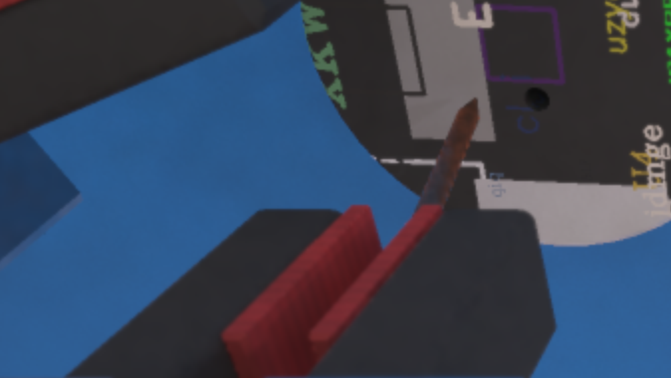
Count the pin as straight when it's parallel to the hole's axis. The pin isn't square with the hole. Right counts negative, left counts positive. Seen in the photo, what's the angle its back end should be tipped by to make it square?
4°

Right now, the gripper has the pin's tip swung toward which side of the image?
Left

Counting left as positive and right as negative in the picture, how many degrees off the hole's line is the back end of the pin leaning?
-4°

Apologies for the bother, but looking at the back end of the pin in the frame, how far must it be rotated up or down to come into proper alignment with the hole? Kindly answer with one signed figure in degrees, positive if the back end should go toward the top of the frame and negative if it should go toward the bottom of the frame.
+12°

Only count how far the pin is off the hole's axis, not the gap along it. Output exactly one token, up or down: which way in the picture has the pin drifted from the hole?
up

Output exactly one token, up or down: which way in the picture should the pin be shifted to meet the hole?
down

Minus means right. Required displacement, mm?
-7.6 mm

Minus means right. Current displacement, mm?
7.6 mm
